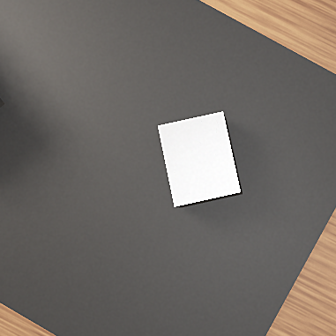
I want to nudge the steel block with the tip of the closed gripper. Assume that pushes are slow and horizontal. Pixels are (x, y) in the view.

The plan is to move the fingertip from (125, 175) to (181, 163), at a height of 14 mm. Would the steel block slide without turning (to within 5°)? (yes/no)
yes
